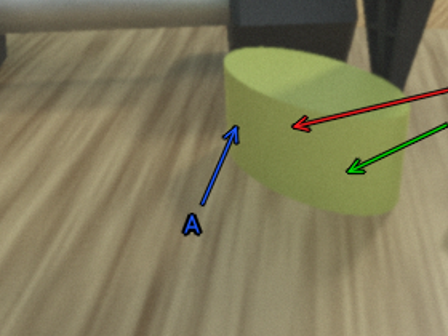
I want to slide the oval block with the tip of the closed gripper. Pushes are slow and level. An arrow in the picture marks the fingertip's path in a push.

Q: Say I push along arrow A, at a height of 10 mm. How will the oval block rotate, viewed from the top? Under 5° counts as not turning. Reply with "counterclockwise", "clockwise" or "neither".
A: clockwise
